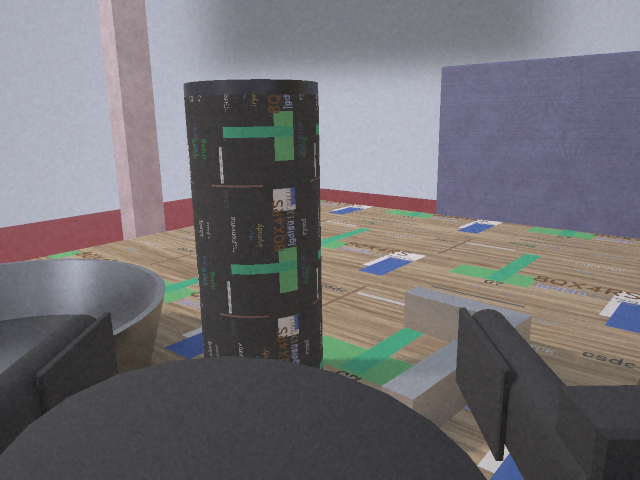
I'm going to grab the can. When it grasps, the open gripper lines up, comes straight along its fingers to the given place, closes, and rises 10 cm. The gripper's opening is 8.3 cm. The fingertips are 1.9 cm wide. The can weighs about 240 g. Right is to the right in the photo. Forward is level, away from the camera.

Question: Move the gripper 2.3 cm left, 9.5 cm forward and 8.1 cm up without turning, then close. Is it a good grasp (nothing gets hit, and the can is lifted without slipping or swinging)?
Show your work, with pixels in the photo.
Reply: Open fingertips: (128, 47) and (342, 43)
Their height above the table: 14.8 cm
Way in: clear.
Between the pads: nothing. They close 0.4 cm to the side of it.
Answer: No.
